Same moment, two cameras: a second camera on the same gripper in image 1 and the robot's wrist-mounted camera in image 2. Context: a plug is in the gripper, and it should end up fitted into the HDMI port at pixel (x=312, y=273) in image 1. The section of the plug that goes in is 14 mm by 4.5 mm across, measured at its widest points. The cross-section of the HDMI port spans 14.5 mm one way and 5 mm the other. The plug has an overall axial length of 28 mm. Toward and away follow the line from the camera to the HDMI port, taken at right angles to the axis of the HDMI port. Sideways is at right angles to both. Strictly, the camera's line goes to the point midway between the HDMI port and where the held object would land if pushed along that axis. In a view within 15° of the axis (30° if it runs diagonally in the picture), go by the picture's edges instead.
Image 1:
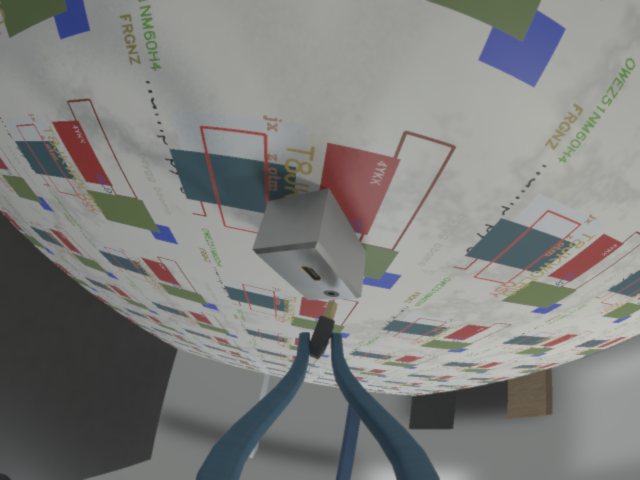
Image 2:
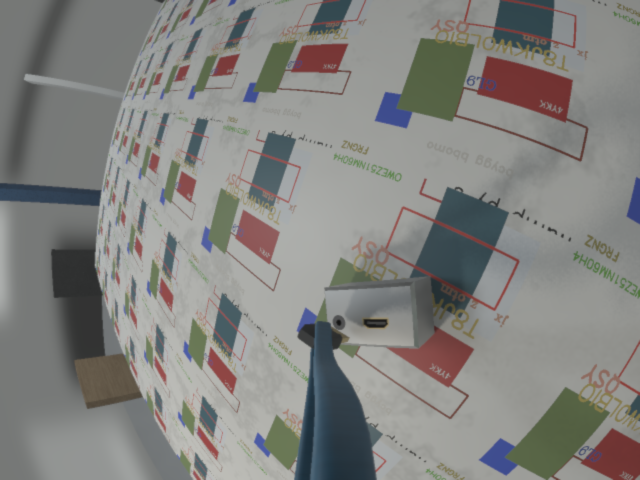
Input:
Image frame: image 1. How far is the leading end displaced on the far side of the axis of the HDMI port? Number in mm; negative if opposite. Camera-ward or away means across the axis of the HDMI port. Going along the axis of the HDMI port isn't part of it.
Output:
+13.6

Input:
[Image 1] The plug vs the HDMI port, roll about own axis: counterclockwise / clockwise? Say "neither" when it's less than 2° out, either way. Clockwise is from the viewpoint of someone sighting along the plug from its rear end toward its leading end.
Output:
Clockwise

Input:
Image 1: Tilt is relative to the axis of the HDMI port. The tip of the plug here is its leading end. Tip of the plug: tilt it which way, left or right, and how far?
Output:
10.5° to the left

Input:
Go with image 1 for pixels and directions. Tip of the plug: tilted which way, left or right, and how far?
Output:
10.5° to the right

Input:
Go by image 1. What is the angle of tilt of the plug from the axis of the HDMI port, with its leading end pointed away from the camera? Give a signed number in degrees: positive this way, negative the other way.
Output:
-2.8

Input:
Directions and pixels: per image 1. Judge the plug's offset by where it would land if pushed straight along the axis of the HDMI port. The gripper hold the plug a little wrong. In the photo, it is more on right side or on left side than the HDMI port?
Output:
Right side

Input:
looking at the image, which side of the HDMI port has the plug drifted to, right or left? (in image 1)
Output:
right
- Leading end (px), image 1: (333, 305)
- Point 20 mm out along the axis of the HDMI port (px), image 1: (304, 312)
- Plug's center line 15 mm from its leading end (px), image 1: (323, 332)
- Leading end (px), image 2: (338, 334)
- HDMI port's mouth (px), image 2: (375, 323)
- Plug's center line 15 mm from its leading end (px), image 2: (322, 336)
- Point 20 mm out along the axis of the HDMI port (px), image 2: (356, 332)
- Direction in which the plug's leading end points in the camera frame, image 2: [0.58, 0.20, 0.79]
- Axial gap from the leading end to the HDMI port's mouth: 9.2 mm
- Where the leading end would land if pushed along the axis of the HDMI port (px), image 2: (347, 331)
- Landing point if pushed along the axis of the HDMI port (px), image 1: (335, 289)
